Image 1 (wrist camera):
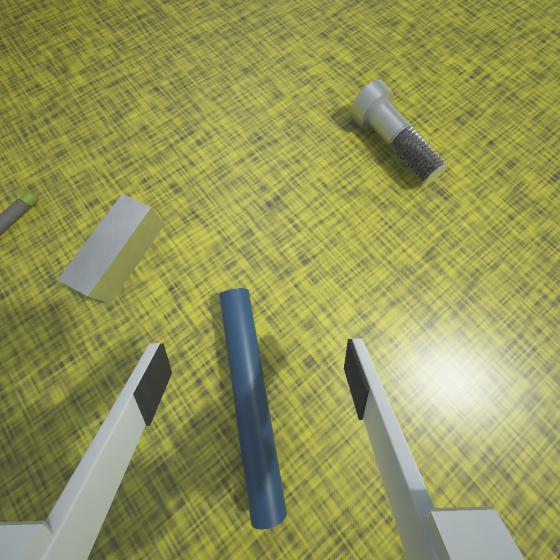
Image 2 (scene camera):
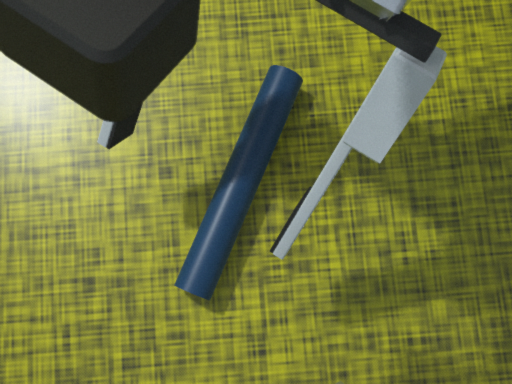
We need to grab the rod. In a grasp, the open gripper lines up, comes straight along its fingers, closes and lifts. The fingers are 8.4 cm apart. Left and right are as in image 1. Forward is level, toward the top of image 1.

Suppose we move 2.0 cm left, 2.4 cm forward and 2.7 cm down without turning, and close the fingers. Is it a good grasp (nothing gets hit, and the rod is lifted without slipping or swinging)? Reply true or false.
false

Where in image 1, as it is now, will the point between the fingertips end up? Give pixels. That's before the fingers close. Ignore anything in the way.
(227, 314)

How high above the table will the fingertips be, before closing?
2.6 cm

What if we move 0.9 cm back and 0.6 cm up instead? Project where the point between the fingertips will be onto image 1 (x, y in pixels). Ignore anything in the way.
(255, 376)

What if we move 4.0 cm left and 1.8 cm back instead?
(169, 396)

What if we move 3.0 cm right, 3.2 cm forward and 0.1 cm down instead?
(318, 290)

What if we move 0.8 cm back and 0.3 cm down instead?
(257, 373)

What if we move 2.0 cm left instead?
(215, 355)

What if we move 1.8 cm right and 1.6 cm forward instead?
(294, 322)

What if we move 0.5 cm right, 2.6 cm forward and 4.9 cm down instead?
(271, 316)

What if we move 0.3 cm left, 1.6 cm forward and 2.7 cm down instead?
(256, 327)
